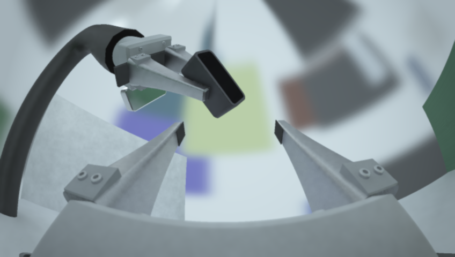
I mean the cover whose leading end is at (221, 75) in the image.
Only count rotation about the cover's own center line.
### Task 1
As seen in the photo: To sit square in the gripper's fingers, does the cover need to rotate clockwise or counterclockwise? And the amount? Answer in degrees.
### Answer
0 degrees

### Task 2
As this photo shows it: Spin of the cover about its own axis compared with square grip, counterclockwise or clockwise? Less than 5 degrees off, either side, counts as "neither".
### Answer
neither
